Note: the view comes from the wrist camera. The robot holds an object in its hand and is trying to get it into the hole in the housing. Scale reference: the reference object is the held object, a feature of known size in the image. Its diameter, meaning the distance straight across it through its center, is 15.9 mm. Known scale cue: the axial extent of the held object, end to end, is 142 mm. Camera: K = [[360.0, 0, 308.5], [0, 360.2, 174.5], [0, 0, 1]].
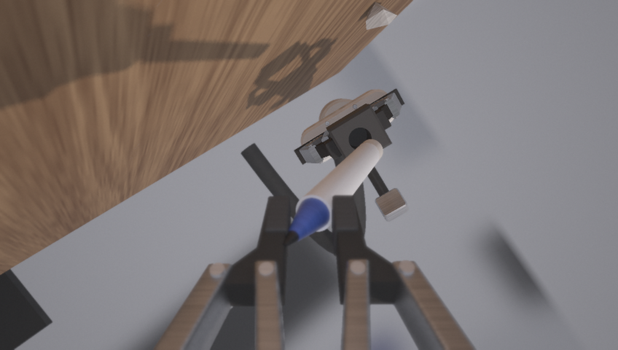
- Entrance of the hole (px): x=360, y=139
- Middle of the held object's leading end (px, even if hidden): x=371, y=150
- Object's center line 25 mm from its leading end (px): x=363, y=159
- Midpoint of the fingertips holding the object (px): x=311, y=209
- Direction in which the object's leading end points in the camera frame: [0.36, -0.29, 0.89]
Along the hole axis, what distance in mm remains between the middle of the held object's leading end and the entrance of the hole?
Unclear from nearly end-on: about 26 to 57 mm. A side view would help.
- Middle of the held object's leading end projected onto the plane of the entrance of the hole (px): x=361, y=141
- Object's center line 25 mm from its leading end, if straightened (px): x=378, y=156
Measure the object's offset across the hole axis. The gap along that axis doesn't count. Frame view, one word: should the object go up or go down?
up
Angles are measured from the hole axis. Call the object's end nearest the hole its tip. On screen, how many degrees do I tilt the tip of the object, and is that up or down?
5°, down
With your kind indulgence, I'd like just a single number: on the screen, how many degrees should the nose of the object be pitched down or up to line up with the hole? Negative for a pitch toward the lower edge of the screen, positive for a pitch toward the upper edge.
-5°
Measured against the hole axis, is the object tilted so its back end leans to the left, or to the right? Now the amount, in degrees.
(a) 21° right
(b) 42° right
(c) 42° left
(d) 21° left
d
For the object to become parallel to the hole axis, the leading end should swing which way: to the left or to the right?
Left
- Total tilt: 22°
